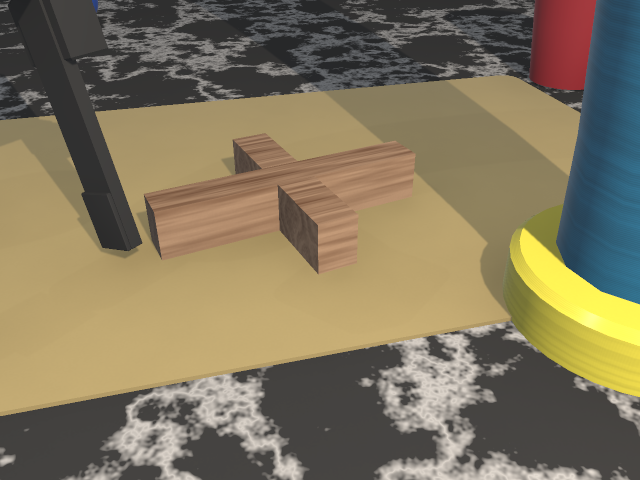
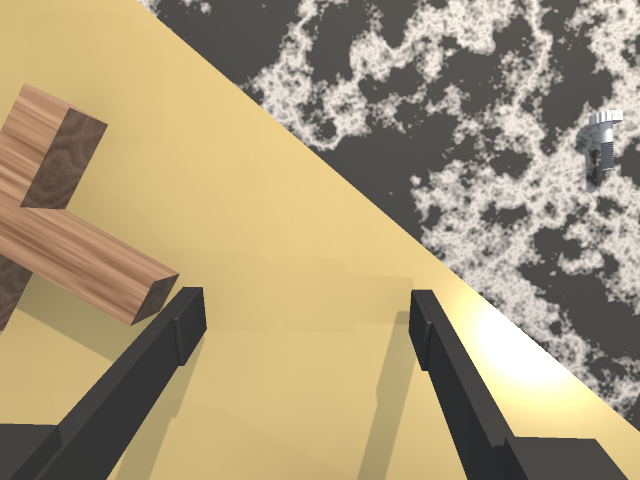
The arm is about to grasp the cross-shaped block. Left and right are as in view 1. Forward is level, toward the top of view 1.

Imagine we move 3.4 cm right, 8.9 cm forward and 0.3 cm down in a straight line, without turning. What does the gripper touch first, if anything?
The cross-shaped block
